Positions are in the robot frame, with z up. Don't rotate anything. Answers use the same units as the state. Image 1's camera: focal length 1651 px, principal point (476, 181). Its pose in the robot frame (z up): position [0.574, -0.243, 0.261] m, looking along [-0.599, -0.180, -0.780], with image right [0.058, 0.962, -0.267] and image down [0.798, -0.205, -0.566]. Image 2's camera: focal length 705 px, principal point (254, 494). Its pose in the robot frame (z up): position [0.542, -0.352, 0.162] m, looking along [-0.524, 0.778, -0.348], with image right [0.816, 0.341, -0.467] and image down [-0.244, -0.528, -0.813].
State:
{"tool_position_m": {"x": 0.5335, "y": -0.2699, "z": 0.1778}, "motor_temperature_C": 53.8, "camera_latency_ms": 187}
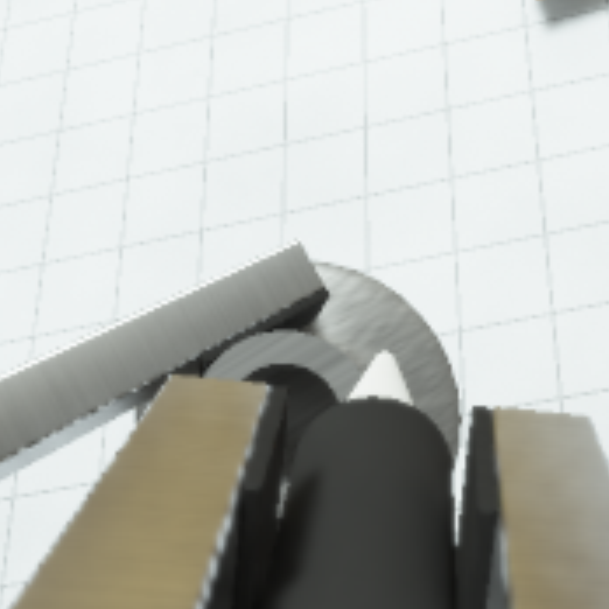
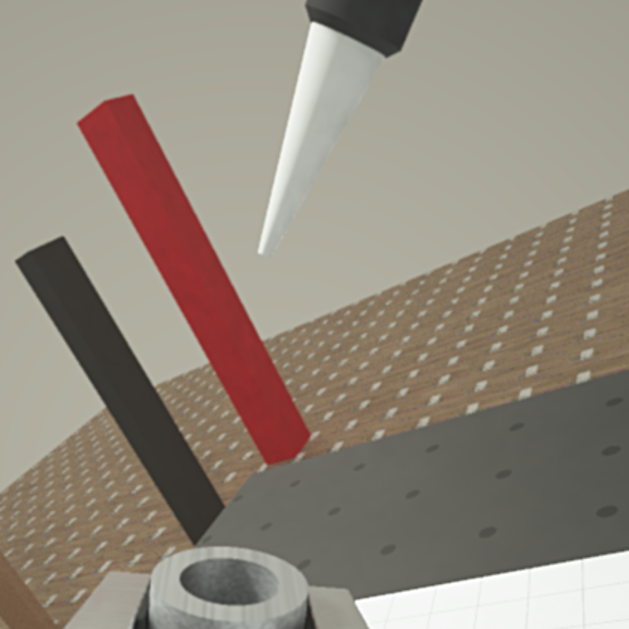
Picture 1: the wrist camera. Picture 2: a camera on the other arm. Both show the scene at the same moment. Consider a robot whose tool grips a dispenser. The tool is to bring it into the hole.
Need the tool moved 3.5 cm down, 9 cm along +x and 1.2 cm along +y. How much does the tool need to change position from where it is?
{"x": 0.0900, "y": 0.0120, "z": -0.0350}

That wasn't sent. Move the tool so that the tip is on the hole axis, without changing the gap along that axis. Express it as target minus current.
{"x": 0.0039, "y": -0.0106, "z": 0.0009}
